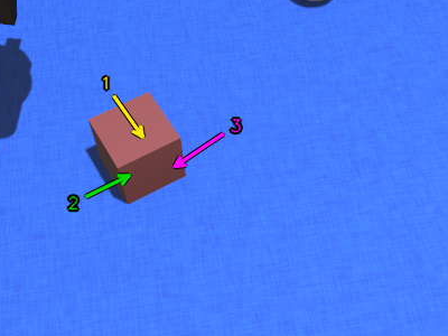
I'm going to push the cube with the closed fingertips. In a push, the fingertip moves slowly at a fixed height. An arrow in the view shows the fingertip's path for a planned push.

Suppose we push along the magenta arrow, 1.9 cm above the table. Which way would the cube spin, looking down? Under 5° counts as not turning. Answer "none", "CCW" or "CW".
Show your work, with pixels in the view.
The push goes from (222, 134) to (175, 166).
In the view, it goes mostly left.
The center of mass is at (138, 148). Projected to the push's height, it's at (139, 152).
The push's line passes below the center of mass.
Pushing left, below the center of mass, turns it clockwise.
Answer: CW
